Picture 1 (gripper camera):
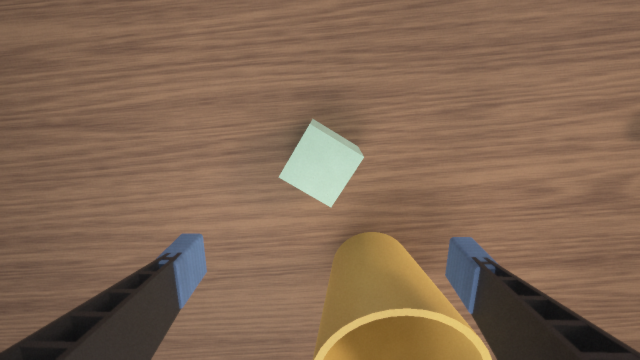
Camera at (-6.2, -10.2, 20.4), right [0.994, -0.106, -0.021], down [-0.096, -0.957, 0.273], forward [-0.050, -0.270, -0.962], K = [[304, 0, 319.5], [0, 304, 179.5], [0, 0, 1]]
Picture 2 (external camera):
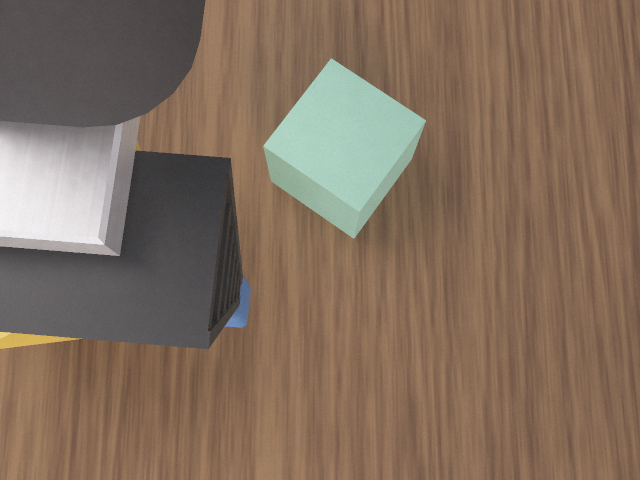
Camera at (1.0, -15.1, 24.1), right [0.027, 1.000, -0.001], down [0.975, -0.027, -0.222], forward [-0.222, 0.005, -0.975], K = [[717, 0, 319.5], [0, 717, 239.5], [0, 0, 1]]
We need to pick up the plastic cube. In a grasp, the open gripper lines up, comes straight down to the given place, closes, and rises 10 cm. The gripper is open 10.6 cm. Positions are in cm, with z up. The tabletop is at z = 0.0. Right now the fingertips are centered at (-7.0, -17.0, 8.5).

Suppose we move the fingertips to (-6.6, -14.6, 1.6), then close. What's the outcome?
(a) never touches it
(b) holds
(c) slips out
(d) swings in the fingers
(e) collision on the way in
b

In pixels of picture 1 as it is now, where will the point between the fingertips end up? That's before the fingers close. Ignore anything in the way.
(328, 166)

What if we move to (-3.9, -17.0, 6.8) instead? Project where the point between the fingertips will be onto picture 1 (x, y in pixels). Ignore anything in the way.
(388, 232)

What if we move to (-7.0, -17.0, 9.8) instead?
(325, 271)

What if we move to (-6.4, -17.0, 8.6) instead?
(338, 255)

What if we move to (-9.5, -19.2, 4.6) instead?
(287, 259)

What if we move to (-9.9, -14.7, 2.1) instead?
(276, 174)

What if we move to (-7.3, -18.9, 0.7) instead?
(324, 223)
